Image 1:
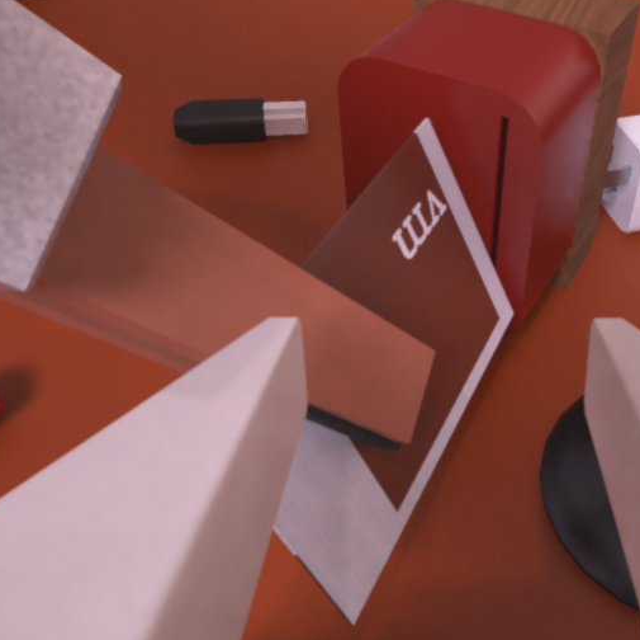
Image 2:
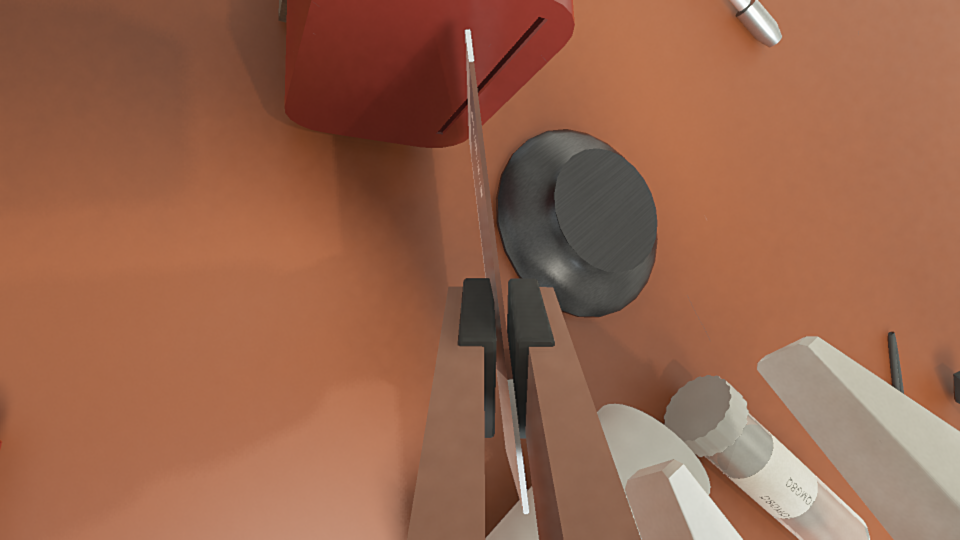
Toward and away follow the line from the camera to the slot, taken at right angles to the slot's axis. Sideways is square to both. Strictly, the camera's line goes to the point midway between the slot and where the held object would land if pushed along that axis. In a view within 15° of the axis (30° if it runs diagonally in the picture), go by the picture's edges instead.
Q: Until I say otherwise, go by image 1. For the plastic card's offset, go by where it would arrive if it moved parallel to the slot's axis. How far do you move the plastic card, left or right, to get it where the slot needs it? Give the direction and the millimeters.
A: 4 mm right
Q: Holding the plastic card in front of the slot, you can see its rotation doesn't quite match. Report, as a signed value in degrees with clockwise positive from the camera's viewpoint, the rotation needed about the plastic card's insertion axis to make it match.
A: +26 degrees
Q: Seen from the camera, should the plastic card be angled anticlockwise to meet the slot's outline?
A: No
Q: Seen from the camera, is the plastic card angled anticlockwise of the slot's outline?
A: Yes
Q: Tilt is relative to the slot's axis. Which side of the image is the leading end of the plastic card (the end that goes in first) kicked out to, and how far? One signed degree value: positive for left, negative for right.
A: 5°
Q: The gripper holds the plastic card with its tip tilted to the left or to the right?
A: The tip is tilted to the left.
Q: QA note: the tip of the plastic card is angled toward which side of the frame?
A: Left
